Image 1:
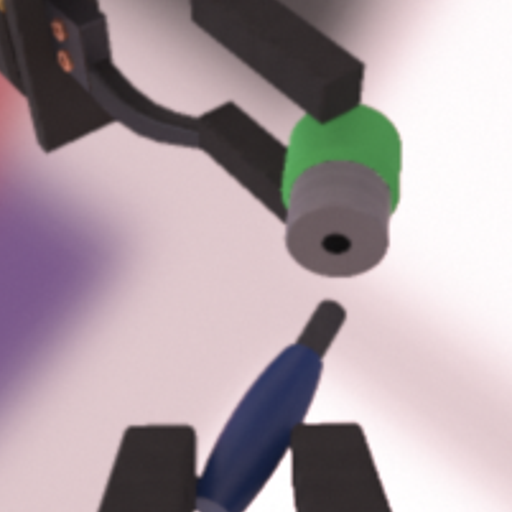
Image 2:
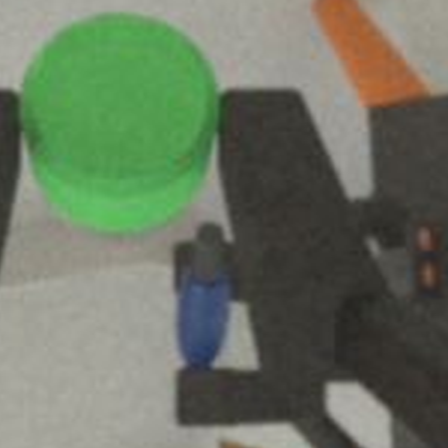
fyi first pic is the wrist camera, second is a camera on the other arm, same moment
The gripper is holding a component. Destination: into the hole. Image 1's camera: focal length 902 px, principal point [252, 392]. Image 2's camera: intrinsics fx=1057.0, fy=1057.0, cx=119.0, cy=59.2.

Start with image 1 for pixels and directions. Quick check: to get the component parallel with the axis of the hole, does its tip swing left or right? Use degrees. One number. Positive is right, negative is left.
-20
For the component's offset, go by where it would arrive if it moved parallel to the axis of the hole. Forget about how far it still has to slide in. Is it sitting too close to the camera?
Yes
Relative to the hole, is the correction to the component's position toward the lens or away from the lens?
Away from the lens
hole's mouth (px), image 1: [336, 244]
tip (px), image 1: [332, 310]
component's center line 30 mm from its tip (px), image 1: [225, 490]
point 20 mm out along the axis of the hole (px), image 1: [327, 343]
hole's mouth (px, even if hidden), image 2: [119, 177]
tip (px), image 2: [210, 233]
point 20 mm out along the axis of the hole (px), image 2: [119, 225]
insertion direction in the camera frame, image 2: [0.00, -0.43, -0.90]
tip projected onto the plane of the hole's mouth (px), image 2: [226, 175]
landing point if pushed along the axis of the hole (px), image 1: [344, 183]
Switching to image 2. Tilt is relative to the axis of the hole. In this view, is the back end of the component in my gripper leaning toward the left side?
No
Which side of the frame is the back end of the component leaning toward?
Right
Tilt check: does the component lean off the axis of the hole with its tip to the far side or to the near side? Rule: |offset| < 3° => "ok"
far side
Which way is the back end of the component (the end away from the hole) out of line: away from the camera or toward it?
Toward it
